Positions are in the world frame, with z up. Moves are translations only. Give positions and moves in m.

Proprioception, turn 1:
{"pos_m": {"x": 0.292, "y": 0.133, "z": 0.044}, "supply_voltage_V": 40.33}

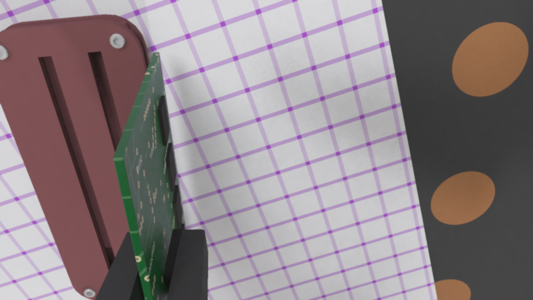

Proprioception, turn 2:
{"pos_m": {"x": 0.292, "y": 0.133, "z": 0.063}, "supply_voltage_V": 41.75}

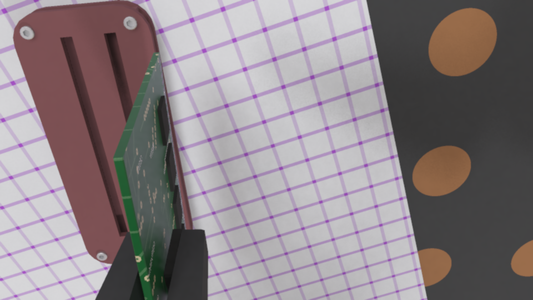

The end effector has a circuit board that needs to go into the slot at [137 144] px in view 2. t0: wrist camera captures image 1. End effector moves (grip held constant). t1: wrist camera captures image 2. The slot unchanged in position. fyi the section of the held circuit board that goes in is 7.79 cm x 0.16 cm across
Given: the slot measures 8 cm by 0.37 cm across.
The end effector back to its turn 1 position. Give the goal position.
{"x": 0.292, "y": 0.133, "z": 0.044}
